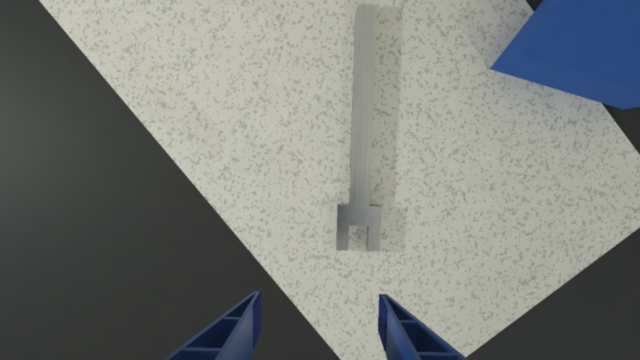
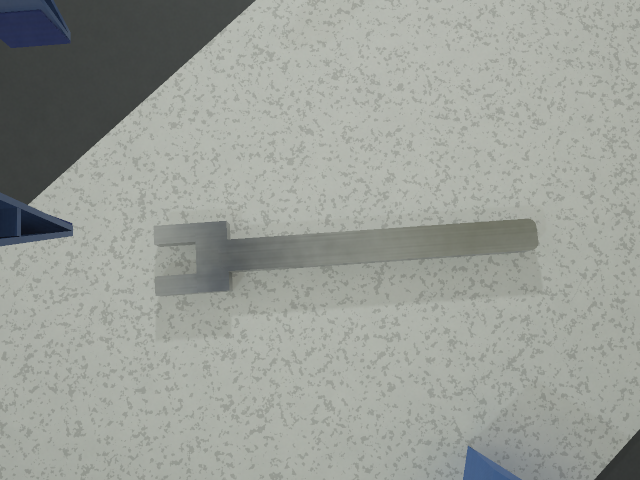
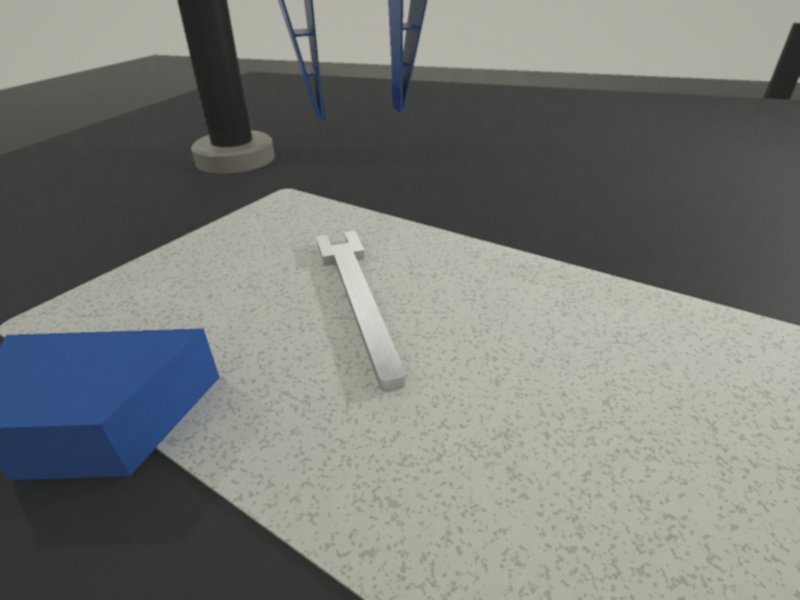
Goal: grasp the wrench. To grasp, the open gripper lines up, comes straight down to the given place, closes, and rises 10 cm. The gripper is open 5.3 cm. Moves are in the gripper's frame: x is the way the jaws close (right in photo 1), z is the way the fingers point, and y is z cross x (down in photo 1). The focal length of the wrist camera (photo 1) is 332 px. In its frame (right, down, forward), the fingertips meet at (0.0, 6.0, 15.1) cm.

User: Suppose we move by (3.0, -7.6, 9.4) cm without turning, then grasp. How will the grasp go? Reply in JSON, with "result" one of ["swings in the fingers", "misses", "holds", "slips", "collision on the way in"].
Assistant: {"result": "holds"}

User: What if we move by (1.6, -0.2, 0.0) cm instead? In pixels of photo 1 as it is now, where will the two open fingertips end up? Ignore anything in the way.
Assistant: (297, 305) and (414, 307)

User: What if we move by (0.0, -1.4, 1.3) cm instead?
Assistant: (266, 269) and (374, 271)

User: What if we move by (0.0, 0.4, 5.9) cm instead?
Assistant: (278, 272) and (362, 273)

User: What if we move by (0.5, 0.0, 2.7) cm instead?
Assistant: (281, 286) and (379, 288)

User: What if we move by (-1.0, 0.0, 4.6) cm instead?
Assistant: (259, 273) and (349, 275)

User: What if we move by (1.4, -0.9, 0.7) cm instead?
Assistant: (294, 284) and (406, 286)

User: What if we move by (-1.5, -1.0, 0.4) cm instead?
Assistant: (230, 283) and (344, 285)

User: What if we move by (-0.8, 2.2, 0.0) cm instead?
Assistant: (244, 355) and (359, 357)
